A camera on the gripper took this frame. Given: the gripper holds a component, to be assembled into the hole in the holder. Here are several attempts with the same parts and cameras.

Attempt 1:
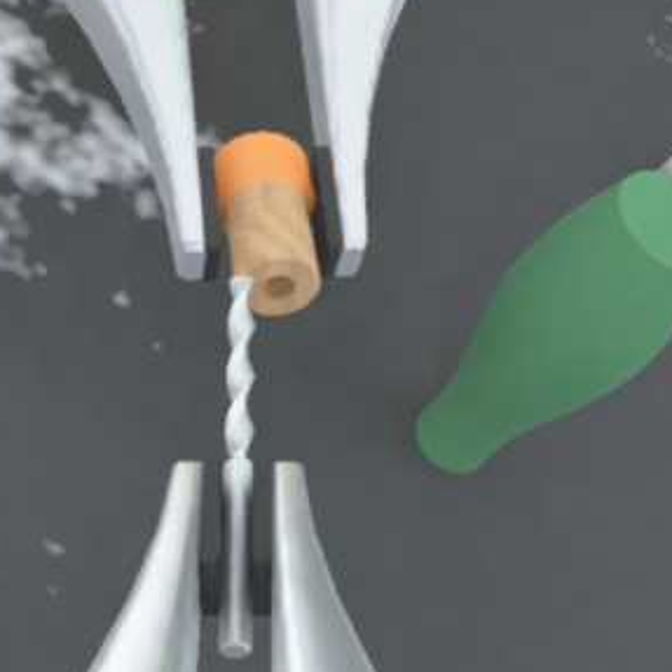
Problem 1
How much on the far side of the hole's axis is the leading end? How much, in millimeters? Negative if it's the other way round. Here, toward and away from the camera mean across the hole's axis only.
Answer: -3.5
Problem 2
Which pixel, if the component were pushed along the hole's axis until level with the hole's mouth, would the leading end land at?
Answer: (241, 274)

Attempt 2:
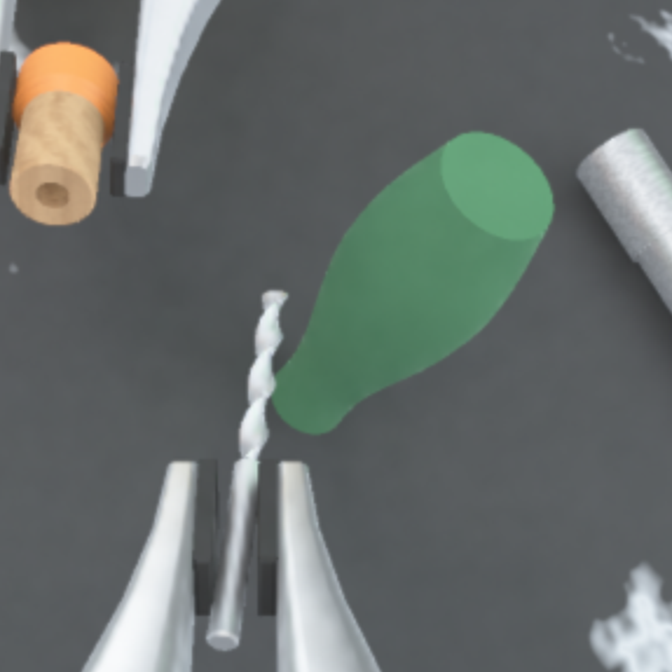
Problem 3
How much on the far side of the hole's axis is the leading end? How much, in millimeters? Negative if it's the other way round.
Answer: 3.9
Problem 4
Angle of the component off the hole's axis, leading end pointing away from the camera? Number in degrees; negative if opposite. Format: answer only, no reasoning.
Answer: 4
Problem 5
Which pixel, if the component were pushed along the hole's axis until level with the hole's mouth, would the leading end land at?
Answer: (275, 237)
